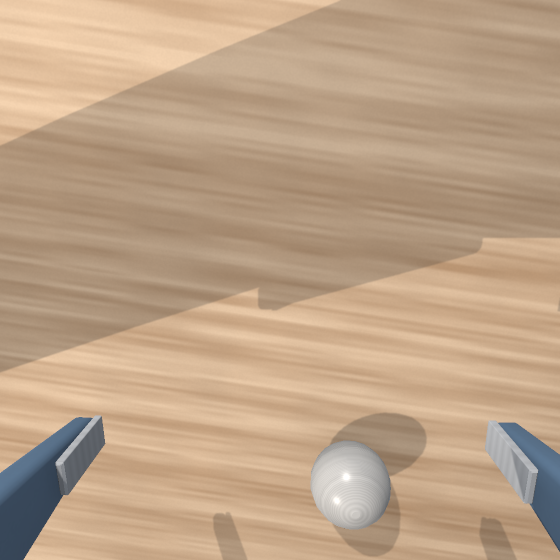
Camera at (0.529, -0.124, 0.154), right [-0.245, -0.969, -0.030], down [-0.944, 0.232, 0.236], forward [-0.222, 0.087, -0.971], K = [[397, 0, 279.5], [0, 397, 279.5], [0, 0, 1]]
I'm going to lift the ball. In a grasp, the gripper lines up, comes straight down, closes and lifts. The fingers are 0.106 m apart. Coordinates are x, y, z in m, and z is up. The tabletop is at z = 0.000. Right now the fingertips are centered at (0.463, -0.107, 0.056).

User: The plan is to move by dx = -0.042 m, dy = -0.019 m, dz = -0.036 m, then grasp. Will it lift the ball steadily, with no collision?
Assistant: No
